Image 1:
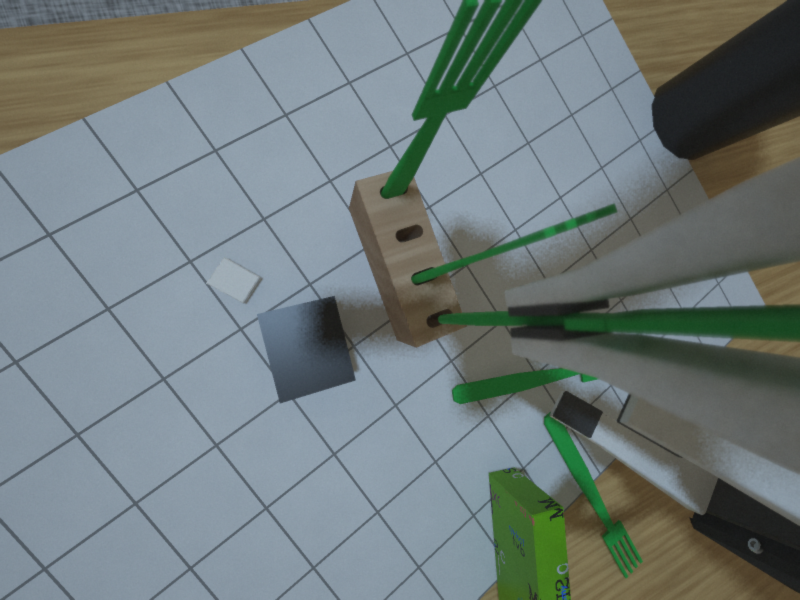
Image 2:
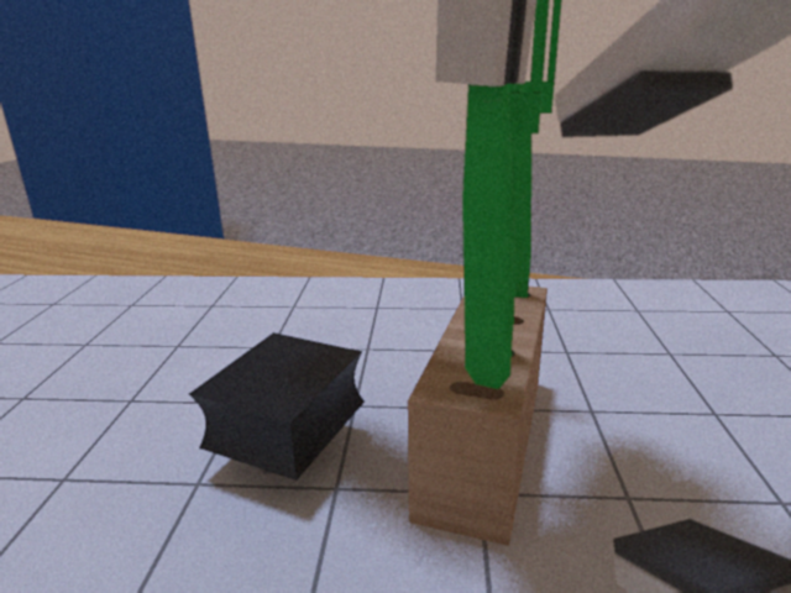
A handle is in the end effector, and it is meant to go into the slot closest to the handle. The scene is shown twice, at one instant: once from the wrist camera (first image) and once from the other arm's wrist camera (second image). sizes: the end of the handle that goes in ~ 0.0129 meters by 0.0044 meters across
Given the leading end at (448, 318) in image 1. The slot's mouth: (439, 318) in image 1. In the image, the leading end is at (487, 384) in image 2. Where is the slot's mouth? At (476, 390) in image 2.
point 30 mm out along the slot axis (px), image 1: (464, 319)
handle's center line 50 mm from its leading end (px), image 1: (492, 318)
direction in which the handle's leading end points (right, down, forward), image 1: [-0.17, 0.05, 0.98]
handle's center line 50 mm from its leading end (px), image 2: (487, 201)
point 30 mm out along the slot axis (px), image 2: (481, 290)
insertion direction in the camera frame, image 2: [0.02, 0.91, 0.40]
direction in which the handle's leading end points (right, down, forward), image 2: [0.06, 0.93, 0.36]
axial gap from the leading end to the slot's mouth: 3.2 mm
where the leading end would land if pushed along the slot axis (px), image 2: (486, 394)
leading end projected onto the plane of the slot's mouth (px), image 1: (445, 318)
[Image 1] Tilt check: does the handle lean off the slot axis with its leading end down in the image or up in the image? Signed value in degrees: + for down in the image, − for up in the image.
1
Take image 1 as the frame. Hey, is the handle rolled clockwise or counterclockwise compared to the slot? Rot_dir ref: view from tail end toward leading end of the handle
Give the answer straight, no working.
clockwise
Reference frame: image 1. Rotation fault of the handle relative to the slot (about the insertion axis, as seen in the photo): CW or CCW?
CW
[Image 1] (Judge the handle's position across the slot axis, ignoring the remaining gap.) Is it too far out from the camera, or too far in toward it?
Too far out from the camera, 3.2 mm.
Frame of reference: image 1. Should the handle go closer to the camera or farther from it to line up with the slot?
Closer
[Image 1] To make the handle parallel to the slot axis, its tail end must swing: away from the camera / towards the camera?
away
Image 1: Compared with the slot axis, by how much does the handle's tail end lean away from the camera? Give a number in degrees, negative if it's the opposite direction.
-4
